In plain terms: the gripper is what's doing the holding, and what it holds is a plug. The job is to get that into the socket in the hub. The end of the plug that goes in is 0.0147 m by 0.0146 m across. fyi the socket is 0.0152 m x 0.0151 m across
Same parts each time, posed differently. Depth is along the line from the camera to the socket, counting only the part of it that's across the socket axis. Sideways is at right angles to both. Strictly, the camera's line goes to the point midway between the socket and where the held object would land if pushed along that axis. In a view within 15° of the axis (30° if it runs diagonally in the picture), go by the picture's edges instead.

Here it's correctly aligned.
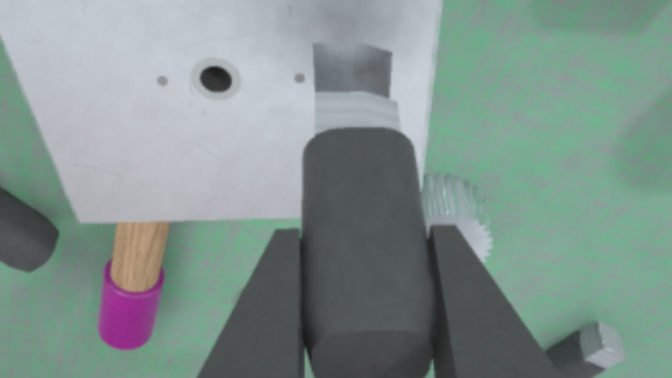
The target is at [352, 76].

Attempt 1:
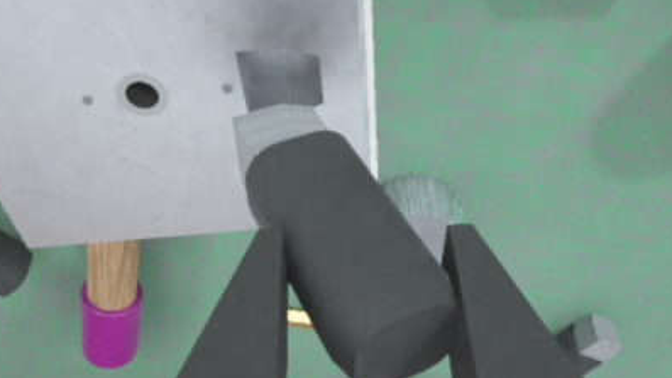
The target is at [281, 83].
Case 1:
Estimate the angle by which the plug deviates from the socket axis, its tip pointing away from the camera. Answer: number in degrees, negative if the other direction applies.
3.6
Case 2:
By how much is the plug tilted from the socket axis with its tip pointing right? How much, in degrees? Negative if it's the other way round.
-21.5
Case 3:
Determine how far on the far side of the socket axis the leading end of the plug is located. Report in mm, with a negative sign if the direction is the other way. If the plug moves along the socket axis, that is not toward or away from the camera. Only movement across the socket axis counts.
2.8
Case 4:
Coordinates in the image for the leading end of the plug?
[275, 139]

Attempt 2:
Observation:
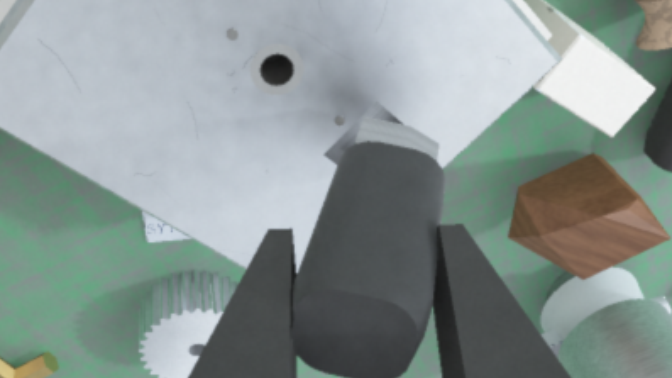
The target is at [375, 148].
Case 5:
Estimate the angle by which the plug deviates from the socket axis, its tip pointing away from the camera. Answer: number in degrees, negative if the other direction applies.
12.5
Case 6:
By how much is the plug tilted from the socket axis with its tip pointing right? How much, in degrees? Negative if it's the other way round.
17.7
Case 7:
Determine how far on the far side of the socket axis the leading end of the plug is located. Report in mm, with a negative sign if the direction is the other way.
-2.9
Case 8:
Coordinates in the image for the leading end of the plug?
[395, 159]

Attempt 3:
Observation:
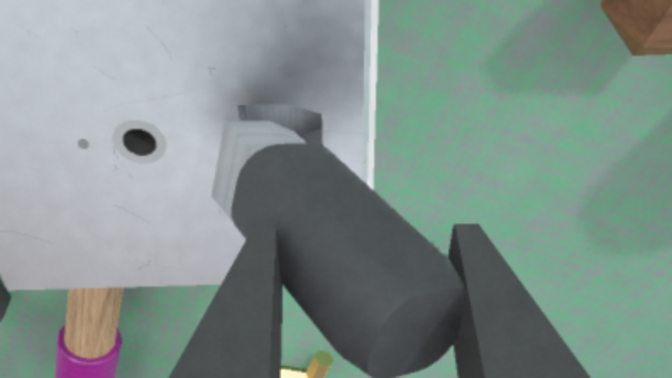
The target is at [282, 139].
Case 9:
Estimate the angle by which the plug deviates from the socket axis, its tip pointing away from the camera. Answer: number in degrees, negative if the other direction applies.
7.3
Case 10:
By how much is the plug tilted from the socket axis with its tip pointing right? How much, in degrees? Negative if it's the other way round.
-29.4
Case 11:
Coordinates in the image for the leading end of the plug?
[253, 157]

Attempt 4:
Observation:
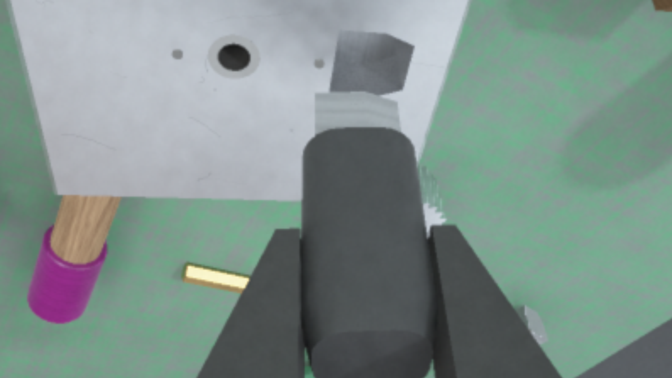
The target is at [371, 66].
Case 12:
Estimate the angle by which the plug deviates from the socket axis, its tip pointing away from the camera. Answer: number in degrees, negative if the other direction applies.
3.7
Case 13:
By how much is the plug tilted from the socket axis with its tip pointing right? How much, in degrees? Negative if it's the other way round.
3.6
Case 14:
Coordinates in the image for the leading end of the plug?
[355, 124]

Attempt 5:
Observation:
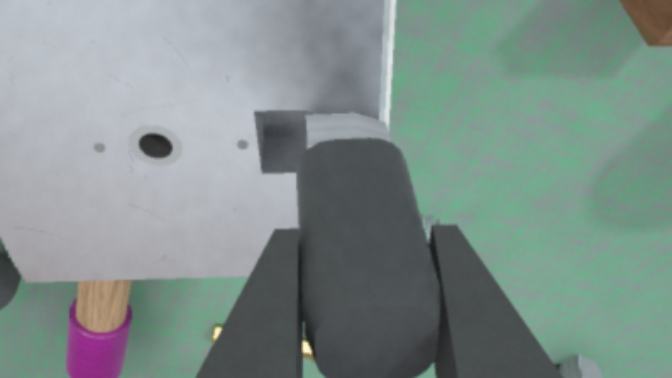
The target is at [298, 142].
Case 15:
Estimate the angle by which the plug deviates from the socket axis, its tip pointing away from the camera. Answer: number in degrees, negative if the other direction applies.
9.5
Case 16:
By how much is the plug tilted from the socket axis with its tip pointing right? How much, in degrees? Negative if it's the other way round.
-2.5
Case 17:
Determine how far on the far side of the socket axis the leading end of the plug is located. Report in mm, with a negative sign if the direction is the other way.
0.2
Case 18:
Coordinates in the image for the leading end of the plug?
[346, 148]

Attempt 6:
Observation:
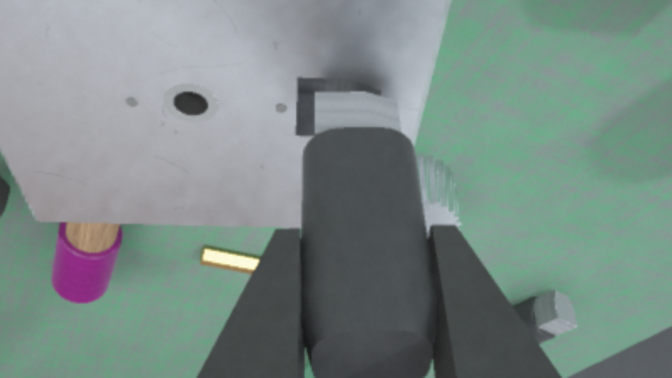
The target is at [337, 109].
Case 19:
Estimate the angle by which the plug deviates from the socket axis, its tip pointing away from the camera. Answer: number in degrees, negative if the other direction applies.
9.0
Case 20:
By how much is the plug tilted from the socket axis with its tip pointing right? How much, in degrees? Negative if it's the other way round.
-0.6
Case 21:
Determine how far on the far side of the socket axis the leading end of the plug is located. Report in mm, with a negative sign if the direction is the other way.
0.4
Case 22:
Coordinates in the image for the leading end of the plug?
[355, 124]

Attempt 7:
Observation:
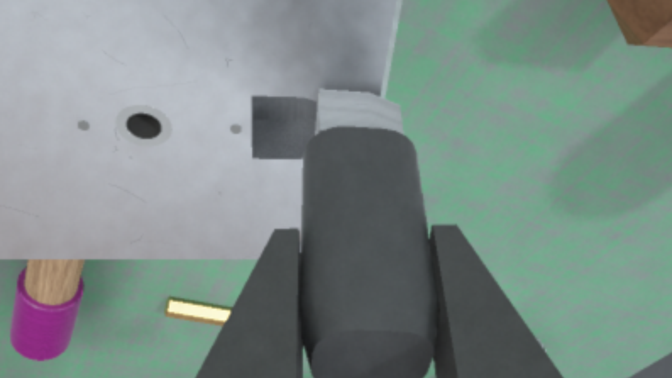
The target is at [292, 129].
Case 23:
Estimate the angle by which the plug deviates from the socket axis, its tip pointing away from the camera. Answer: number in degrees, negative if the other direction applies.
3.4
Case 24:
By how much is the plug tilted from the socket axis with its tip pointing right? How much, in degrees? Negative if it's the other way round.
2.2
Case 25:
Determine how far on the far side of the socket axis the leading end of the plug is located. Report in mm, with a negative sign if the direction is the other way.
-0.8
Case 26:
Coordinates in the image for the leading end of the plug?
[355, 124]
